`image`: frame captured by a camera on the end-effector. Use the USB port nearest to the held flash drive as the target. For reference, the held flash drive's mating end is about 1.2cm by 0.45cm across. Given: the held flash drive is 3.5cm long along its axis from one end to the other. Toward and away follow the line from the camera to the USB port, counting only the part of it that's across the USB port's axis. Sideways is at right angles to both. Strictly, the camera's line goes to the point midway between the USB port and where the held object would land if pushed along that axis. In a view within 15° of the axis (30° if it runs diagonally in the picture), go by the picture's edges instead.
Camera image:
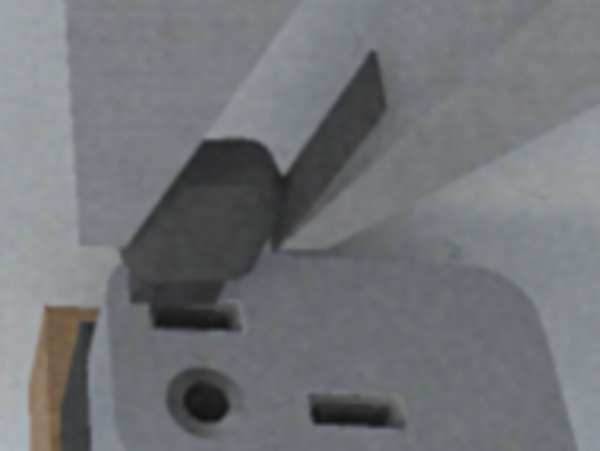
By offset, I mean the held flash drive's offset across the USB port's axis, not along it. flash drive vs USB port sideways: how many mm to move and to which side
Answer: 4 mm, right

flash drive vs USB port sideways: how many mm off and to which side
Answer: 4 mm, left

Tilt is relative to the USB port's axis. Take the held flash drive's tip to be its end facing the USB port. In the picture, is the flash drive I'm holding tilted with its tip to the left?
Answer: Yes

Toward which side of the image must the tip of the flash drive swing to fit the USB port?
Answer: Right

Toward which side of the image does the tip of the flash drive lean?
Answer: Left

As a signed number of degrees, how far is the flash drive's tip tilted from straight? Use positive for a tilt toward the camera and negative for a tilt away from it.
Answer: -6°

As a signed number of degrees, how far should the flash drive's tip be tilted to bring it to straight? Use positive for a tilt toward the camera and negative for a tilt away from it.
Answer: +6°

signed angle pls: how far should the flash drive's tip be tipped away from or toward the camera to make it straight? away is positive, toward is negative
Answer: -6°

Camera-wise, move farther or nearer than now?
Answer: Nearer

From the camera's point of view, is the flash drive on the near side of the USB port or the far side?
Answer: The far side.
